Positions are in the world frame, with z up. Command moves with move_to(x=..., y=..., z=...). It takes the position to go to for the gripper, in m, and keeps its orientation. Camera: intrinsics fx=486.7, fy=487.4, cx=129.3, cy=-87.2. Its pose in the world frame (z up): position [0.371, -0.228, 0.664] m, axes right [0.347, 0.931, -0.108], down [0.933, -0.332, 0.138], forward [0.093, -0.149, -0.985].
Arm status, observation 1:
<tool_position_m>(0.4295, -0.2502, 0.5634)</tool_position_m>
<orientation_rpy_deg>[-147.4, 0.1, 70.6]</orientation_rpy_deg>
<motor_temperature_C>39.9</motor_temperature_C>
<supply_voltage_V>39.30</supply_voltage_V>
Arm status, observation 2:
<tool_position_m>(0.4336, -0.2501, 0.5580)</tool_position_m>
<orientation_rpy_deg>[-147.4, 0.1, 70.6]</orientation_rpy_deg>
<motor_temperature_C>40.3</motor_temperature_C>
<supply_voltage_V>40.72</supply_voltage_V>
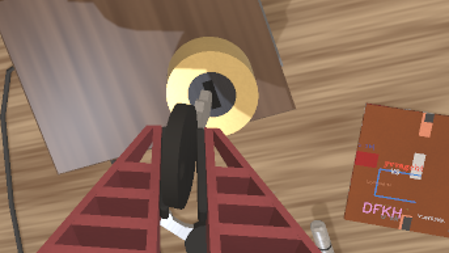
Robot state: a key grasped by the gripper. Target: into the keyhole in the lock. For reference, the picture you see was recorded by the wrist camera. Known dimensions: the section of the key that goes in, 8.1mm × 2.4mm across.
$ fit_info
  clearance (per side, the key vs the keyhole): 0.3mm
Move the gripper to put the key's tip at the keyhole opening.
move_to(x=0.4374, y=-0.2497, z=0.5502)
